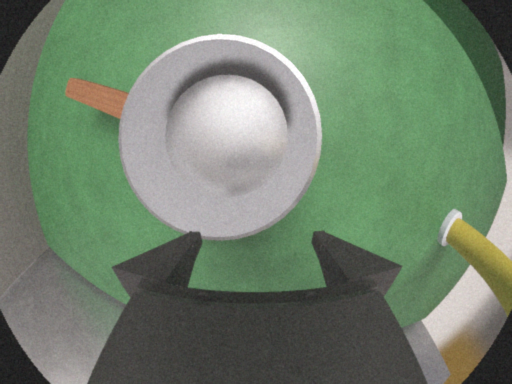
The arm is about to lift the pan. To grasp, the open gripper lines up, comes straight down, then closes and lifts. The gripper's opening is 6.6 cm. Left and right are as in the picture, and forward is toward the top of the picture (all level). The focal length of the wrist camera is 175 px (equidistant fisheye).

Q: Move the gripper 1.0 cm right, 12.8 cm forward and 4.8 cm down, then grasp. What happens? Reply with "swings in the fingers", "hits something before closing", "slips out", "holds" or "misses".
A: hits something before closing

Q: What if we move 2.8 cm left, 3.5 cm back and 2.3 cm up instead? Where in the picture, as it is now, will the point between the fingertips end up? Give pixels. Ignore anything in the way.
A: [211, 303]

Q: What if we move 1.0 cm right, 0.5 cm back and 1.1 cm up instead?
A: [275, 256]
